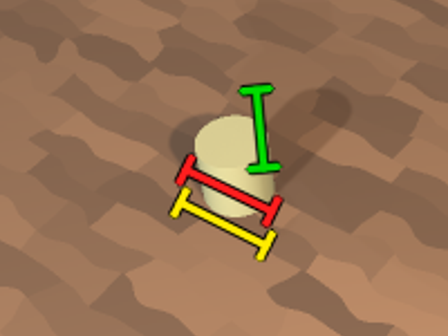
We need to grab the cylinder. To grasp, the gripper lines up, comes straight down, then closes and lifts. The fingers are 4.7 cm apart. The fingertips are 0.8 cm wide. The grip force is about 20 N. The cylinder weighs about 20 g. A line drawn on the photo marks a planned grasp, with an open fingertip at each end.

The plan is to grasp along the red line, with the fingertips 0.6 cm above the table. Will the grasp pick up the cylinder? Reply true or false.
true
